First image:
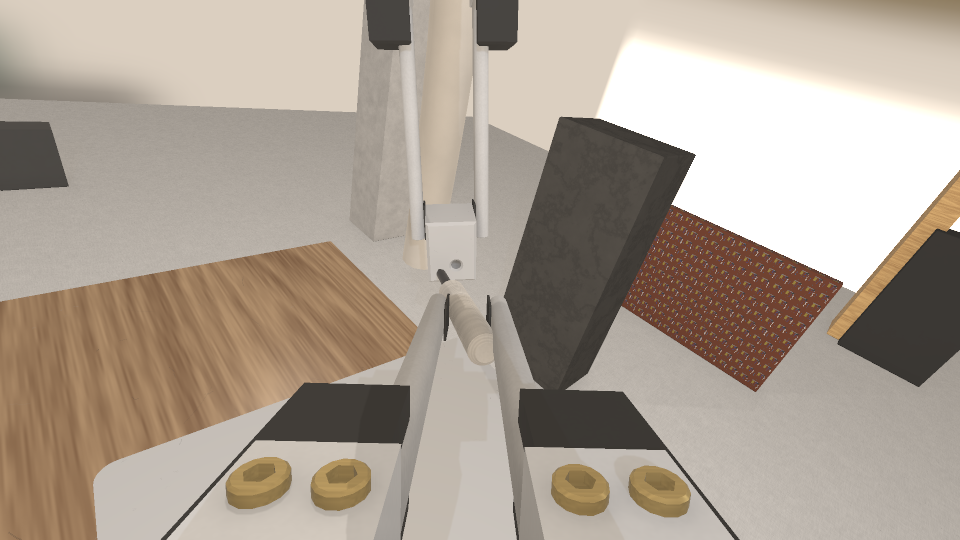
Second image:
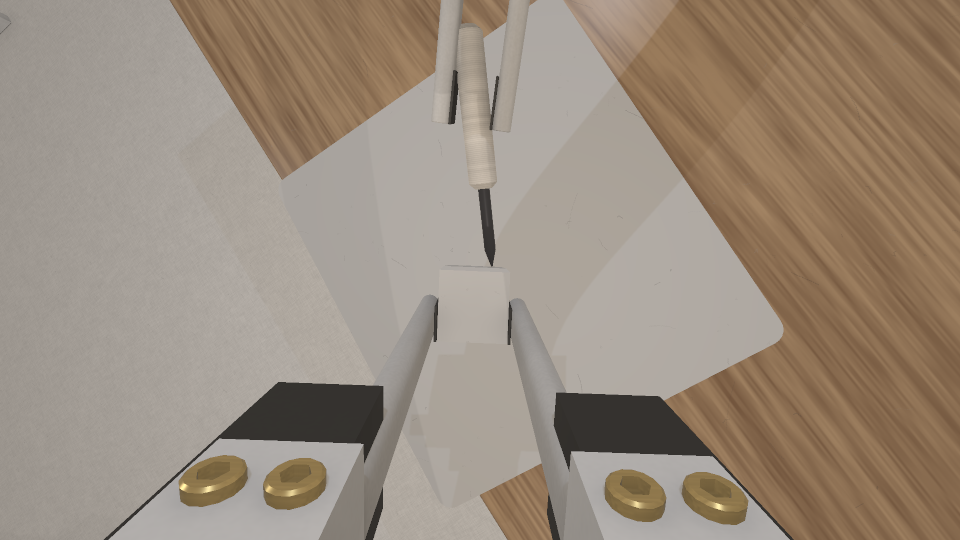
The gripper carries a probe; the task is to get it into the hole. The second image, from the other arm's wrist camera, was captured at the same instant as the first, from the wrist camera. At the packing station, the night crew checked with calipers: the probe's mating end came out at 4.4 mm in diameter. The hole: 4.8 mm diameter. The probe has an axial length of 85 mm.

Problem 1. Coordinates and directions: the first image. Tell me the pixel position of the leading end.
(438, 269)

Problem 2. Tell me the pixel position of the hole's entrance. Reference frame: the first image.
(456, 265)

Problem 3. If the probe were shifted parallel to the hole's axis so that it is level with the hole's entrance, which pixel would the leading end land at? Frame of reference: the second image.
(491, 266)

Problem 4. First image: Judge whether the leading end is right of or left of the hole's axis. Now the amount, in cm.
0.86 cm left

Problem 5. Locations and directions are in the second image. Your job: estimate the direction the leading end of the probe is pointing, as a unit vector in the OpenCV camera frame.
[0.11, 0.97, 0.23]

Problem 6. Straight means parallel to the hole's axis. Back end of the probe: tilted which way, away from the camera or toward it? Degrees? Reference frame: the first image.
Toward the camera, 11.7°

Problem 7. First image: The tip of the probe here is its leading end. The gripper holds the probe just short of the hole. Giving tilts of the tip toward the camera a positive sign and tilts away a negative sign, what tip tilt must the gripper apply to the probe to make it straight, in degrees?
+11.7°

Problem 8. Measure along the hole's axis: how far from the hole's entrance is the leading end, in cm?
0.03 cm

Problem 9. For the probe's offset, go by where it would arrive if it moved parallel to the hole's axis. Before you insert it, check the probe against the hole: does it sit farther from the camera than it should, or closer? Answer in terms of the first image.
Farther

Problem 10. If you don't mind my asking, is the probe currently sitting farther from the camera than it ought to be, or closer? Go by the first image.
farther

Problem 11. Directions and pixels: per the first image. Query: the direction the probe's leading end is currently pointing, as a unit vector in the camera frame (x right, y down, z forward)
[-0.26, -0.29, 0.92]

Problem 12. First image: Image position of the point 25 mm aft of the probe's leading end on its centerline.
(448, 286)

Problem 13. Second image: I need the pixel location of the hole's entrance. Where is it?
(470, 266)

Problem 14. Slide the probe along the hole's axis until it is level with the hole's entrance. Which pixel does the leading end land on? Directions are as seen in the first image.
(438, 269)

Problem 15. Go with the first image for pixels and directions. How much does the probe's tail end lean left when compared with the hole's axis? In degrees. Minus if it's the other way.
-9.2

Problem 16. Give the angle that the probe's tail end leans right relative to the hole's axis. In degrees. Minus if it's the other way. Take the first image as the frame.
9.2

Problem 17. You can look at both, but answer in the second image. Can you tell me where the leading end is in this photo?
(491, 266)

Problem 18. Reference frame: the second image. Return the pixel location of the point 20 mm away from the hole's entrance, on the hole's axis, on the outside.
(472, 214)

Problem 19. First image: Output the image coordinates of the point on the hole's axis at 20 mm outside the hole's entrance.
(458, 287)

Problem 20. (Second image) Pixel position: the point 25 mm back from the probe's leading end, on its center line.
(485, 202)

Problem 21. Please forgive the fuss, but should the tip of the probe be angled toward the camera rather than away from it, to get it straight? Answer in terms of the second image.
Yes

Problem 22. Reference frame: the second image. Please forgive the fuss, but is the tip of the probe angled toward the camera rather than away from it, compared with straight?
No

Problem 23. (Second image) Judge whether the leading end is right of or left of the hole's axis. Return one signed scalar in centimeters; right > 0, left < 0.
0.85

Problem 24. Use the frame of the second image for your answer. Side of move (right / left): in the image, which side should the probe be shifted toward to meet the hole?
Left
